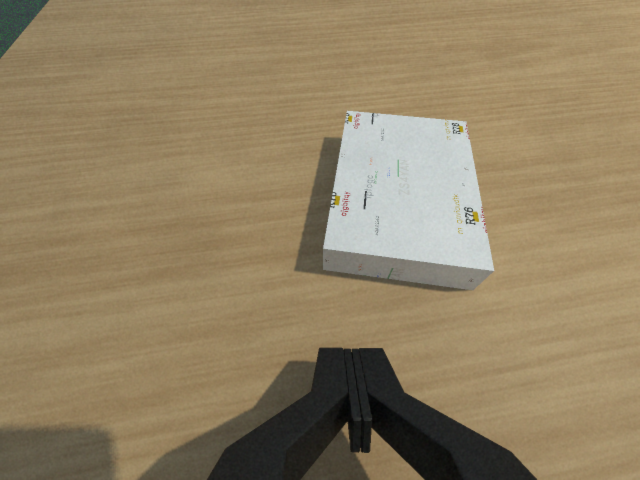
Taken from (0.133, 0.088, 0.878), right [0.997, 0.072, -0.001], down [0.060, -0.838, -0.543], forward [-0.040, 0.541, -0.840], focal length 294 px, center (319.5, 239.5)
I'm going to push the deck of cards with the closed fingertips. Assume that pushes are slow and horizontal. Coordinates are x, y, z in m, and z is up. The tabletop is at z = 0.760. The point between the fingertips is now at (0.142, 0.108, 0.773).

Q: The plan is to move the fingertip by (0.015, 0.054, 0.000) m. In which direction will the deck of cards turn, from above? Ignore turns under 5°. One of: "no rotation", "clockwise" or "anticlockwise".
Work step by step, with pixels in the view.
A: The push goes from (350, 361) to (386, 231).
In the view, it goes mostly up.
The center of mass is at (401, 188). Projected to the push's height, it's at (403, 183).
The push's line passes through the center of mass.
Pushing up, through the center of mass, slides it with almost no turn.
Answer: no rotation
